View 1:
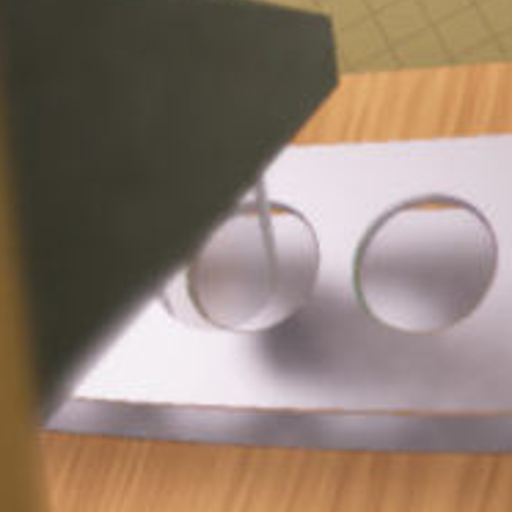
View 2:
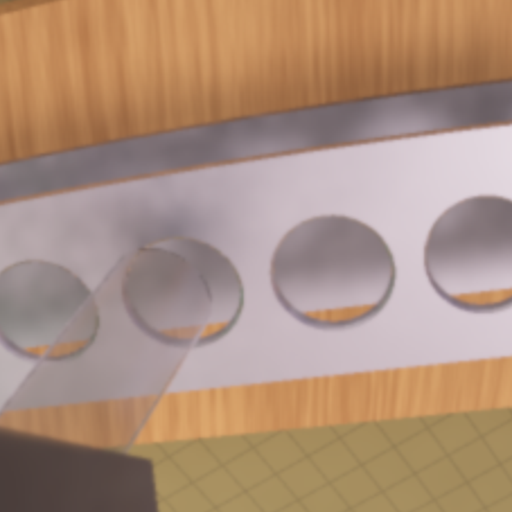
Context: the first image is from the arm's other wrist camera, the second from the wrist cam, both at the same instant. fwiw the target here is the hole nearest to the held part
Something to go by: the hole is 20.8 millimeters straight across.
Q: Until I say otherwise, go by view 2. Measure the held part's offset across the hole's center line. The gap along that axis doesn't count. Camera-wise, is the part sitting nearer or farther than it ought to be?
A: nearer
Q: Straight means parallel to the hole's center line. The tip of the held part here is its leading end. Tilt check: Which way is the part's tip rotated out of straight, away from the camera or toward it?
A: The tip is rotated 12° toward the camera.
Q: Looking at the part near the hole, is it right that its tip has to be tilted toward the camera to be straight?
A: No
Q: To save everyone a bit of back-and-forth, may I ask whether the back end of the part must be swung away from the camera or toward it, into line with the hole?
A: Toward
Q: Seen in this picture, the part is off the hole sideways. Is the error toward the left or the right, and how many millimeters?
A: Toward the left, 3.3 mm
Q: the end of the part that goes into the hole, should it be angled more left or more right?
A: left
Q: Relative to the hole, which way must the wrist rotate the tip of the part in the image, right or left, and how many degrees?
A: Left, 11 degrees
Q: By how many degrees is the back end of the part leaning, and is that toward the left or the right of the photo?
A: 11°, toward the left.
